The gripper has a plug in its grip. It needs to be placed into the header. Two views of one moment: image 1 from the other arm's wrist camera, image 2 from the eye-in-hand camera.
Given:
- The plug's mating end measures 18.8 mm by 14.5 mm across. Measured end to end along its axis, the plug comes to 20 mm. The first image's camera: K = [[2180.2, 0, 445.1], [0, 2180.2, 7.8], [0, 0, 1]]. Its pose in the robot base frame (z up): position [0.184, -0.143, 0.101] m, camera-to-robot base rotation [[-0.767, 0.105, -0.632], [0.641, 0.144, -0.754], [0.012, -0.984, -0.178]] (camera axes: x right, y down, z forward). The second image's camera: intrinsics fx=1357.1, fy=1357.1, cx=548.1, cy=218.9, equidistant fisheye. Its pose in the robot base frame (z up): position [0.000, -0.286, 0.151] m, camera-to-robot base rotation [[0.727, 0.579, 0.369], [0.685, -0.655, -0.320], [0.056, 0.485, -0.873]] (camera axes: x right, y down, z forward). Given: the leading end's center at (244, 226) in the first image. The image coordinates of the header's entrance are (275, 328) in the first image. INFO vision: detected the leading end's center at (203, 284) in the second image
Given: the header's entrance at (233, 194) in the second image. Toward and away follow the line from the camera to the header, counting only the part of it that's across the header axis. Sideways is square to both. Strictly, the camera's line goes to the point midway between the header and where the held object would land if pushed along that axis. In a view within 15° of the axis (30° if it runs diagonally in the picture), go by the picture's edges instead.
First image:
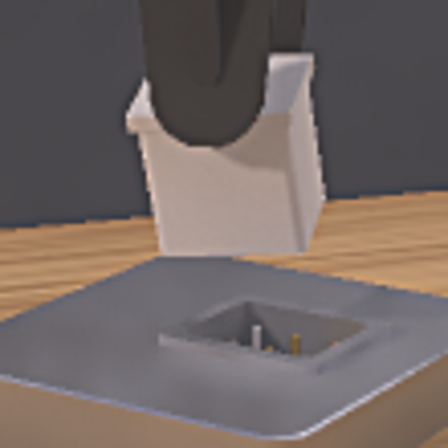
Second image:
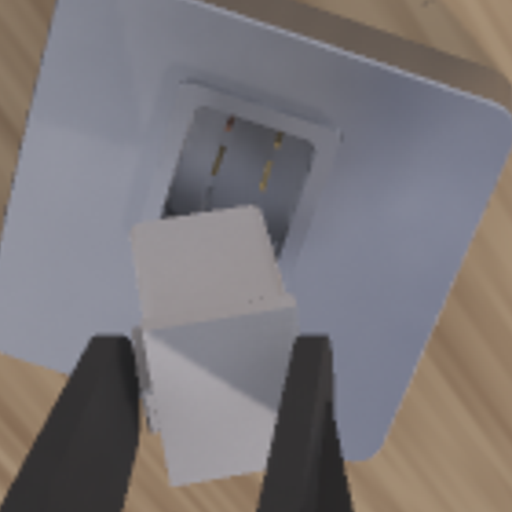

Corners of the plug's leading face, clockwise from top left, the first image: (186, 197), (327, 194), (306, 255), (158, 258)
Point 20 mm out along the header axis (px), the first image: (275, 175)
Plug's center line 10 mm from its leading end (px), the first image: (233, 157)
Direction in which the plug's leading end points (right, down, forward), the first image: [0.10, 0.90, 0.43]
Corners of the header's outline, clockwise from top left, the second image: (194, 102), (319, 144), (271, 280), (153, 241)
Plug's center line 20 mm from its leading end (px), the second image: (230, 398)
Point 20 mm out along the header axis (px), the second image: (206, 284)
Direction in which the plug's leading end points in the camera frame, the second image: [-0.33, -0.53, 0.78]
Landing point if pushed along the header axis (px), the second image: (220, 227)
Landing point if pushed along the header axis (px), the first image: (244, 321)
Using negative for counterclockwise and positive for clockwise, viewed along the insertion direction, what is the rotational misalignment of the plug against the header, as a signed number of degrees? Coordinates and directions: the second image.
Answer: -21°
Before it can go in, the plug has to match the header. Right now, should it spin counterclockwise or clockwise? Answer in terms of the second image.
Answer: clockwise
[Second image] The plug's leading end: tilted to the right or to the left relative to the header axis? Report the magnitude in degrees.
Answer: Left, 17 deg
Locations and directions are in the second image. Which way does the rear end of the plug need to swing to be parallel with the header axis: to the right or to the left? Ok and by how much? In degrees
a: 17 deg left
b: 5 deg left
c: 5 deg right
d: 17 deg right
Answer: a
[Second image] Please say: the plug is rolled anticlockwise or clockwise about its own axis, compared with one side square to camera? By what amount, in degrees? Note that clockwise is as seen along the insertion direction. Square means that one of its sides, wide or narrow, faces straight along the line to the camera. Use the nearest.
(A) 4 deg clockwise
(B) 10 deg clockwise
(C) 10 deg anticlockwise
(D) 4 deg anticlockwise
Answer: A
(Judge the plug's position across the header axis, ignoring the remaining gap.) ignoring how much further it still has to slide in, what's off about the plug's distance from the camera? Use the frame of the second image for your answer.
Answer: it's too far
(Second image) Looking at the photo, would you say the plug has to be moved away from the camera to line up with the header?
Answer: No
